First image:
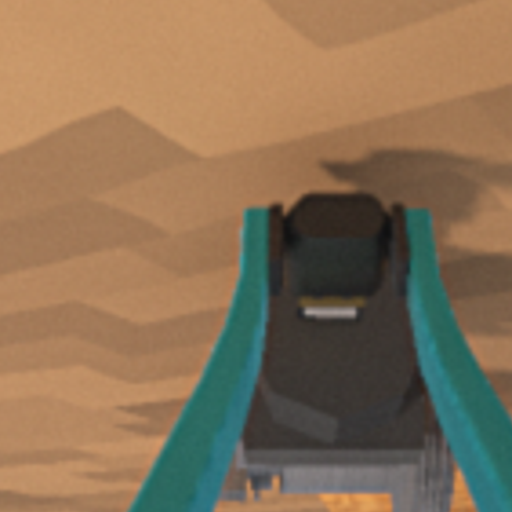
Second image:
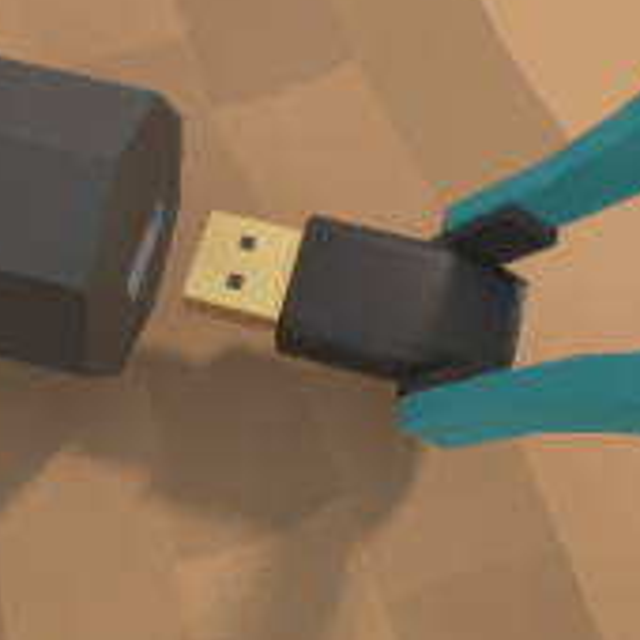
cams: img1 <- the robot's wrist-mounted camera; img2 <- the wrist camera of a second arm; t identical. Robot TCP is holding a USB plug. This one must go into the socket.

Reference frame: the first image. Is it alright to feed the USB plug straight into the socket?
Yes. It's lined up and straight, so slide it straight in.
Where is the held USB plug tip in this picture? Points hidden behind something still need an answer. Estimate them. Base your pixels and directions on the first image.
[331, 295]
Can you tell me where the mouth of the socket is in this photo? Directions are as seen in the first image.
[330, 306]
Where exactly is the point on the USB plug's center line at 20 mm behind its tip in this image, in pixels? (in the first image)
[334, 257]
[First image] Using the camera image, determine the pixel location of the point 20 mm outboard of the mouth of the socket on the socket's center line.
[333, 271]
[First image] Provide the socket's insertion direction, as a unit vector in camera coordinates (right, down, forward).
[-0.07, 0.41, 0.91]
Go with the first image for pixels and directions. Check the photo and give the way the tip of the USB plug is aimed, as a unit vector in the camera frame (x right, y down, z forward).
[-0.07, 0.41, 0.91]
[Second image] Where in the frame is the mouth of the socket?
[146, 247]
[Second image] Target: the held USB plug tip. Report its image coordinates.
[196, 259]
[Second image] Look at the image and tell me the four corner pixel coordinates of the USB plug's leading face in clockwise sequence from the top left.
[209, 208], [211, 225], [183, 310], [180, 295]
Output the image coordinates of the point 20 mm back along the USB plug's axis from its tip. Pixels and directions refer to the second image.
[357, 298]
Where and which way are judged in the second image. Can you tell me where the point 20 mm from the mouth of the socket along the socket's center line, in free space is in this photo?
[306, 285]
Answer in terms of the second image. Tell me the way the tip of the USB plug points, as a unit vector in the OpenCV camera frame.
[-0.97, -0.24, 0.08]
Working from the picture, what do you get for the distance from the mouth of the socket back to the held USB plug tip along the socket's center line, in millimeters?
6.3
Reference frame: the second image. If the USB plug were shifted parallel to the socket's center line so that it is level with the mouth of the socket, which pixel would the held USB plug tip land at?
[146, 247]
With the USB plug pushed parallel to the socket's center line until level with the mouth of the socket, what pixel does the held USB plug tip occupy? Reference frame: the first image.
[330, 306]
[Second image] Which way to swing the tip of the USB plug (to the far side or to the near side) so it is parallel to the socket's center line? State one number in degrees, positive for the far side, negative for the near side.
0
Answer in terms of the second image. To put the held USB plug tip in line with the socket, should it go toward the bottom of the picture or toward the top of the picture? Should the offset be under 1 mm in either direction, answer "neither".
neither
